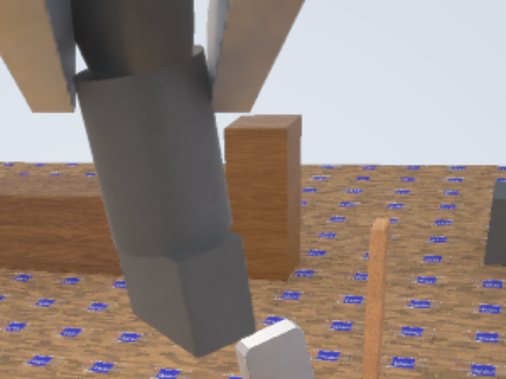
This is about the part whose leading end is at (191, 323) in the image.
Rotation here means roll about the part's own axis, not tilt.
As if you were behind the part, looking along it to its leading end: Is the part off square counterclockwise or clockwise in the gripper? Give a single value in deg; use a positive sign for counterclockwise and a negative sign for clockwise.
27
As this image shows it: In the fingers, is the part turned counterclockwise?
yes
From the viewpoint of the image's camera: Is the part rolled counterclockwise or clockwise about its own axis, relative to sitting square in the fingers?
counterclockwise
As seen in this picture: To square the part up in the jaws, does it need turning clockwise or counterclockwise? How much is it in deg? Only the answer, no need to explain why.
27° clockwise
